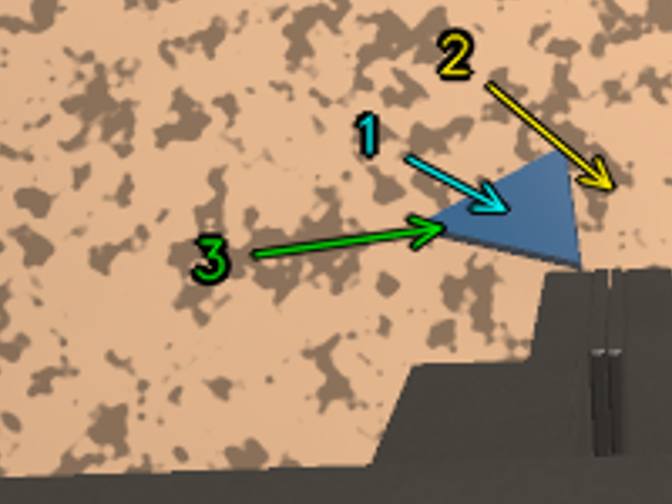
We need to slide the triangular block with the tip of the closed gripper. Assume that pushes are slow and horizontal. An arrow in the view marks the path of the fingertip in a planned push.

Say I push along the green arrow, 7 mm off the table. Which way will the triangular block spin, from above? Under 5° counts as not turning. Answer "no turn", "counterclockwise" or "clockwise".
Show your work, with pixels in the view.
The push goes from (255, 254) to (439, 228).
In the view, it goes mostly right.
The center of mass is at (523, 215).
The push's line passes through the center of mass.
Pushing right, through the center of mass, slides it with almost no turn.
Answer: no turn
